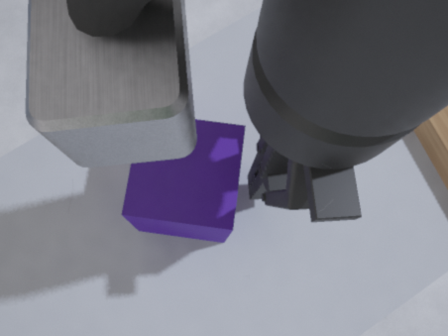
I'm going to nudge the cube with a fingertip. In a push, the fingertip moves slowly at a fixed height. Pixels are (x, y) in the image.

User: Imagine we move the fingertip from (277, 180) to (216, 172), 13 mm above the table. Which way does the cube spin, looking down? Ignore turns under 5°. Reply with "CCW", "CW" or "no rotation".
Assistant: CCW
